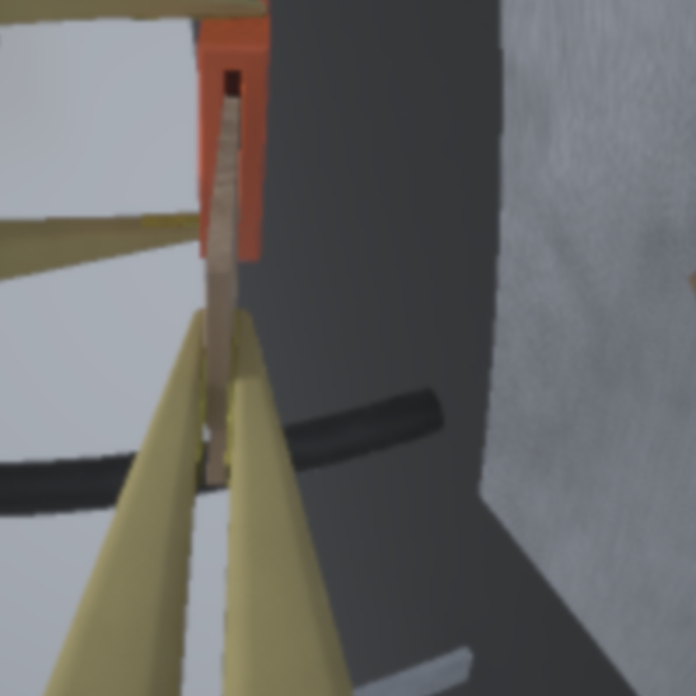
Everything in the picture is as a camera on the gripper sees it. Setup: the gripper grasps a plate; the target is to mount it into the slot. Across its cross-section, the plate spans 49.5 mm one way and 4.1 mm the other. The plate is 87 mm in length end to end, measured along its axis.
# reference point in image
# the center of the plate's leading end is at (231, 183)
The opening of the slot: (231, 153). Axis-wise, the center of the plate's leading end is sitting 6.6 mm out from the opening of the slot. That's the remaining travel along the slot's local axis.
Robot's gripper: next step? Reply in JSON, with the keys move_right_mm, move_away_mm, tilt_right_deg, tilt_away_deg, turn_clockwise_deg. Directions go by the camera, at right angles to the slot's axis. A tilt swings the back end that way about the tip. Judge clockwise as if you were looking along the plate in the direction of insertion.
{"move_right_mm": -0.5, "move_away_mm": -5.4, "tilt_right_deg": 0, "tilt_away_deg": 8, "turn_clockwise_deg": 1}
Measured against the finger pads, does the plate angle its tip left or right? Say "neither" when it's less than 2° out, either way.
neither
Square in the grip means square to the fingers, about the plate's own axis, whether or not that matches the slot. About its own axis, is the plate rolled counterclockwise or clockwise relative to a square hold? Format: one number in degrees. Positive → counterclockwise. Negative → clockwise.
0
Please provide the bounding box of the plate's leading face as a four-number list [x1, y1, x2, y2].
[223, 96, 239, 261]
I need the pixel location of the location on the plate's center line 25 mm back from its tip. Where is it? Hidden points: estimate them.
(228, 226)
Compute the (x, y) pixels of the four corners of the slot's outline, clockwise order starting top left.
(223, 70), (242, 71), (238, 227), (221, 226)
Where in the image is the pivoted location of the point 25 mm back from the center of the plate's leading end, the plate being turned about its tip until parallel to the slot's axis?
(228, 239)
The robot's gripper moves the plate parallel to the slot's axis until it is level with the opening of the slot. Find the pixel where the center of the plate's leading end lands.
(232, 170)
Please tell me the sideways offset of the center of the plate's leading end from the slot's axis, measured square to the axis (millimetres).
5.5
